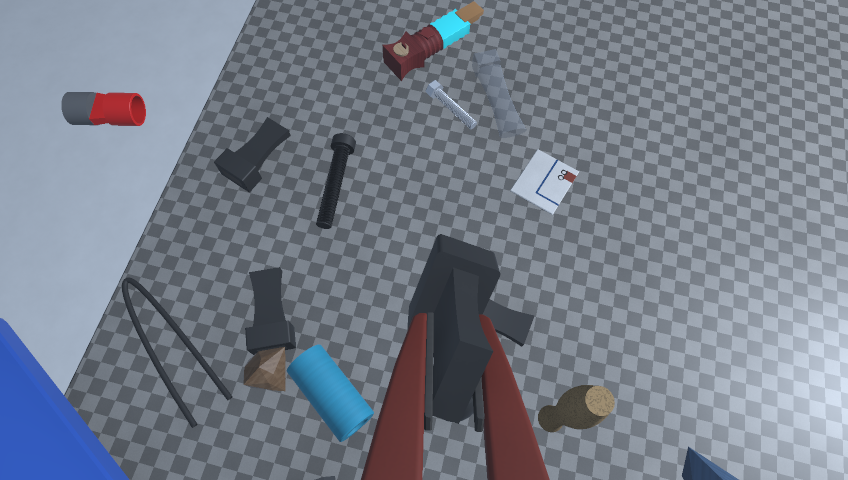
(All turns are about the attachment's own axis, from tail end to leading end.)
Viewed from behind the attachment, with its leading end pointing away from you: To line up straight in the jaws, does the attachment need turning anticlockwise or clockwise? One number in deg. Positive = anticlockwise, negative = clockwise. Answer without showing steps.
19
